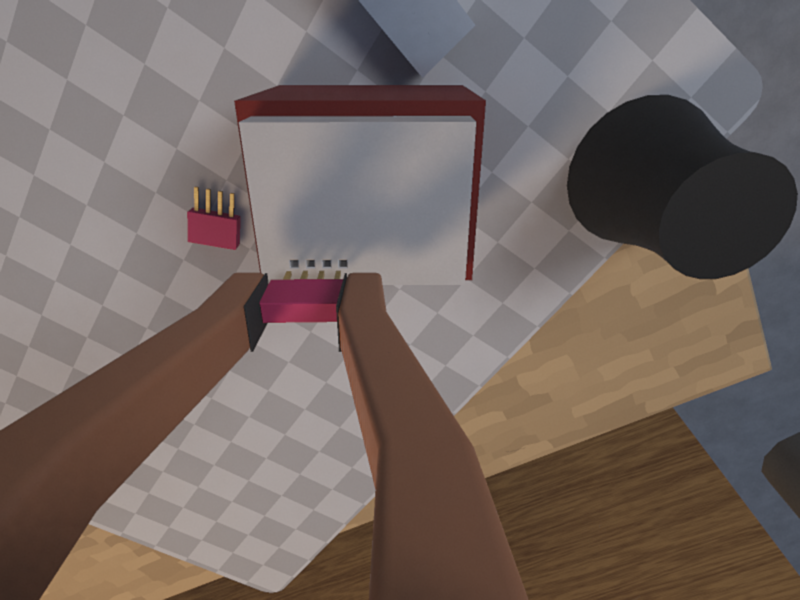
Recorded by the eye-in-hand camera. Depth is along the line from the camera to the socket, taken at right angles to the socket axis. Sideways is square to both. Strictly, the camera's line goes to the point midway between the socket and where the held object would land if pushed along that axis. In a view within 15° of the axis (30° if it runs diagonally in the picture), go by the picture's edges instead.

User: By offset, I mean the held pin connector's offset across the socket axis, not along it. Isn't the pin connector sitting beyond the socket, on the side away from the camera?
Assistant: Yes
